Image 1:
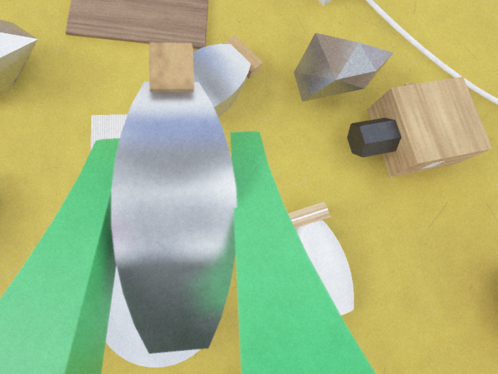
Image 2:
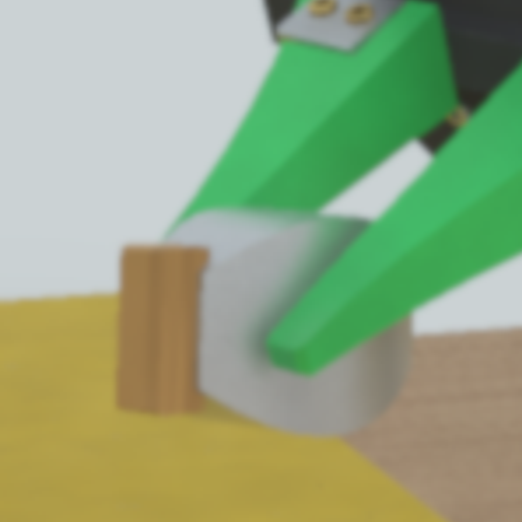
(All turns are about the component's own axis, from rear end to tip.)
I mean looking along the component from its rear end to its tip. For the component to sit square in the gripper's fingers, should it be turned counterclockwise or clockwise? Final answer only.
counterclockwise
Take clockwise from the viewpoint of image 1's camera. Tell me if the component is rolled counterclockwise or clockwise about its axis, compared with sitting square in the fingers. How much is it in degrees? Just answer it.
9 degrees clockwise
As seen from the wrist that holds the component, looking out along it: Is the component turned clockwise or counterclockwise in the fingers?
clockwise
